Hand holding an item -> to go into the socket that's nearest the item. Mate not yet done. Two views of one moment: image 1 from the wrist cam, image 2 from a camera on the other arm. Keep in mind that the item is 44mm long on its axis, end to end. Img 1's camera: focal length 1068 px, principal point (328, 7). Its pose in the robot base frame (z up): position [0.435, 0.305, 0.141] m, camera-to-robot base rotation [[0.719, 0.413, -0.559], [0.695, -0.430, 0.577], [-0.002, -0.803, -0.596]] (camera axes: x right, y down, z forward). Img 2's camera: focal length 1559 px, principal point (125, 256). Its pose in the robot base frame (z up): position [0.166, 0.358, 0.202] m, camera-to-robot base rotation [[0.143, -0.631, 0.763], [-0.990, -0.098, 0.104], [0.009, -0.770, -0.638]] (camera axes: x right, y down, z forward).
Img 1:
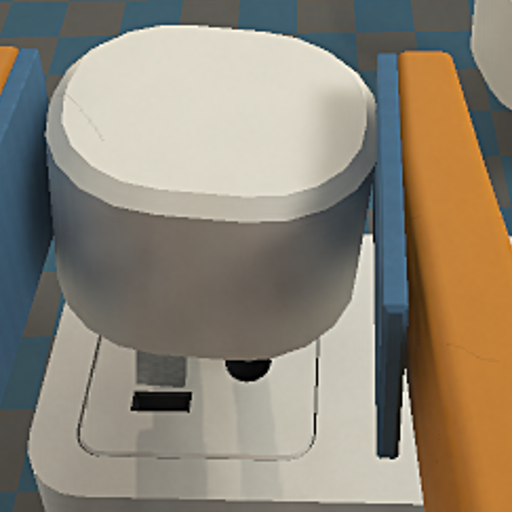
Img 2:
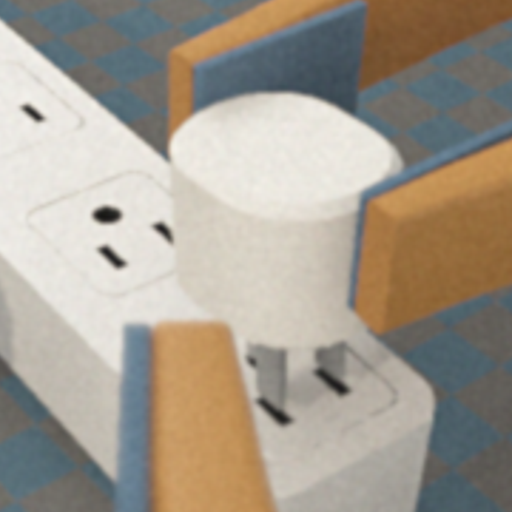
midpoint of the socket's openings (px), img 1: (205, 361)
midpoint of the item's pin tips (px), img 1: (205, 344)
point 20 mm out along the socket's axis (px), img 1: (194, 265)
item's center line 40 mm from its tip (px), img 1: (215, 132)
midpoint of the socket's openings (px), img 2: (284, 378)
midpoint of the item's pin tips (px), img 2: (280, 370)
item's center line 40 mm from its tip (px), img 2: (284, 170)
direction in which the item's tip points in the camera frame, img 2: [0.04, 0.82, 0.57]
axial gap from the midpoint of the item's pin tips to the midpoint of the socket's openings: 2.4 mm
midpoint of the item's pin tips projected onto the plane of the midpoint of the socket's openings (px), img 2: (279, 379)
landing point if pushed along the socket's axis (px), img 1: (206, 355)
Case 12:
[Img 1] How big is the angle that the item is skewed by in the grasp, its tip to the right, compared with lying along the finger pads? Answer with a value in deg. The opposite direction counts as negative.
-6
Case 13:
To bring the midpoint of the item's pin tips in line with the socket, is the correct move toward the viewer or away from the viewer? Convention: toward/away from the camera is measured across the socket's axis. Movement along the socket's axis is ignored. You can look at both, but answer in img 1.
toward
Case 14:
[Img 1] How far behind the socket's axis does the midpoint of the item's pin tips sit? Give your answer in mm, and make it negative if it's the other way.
0.9
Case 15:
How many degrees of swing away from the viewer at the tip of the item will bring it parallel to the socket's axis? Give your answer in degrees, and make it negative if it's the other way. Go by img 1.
-1
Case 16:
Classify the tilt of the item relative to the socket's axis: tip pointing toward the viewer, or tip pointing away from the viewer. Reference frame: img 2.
toward
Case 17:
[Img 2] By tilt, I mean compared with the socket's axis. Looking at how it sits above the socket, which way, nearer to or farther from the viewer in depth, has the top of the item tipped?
Away from the viewer
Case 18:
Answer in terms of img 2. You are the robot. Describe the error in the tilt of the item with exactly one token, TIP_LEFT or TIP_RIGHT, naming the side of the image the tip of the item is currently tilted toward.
TIP_RIGHT
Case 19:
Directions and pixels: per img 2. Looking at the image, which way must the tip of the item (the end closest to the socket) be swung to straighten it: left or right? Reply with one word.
left
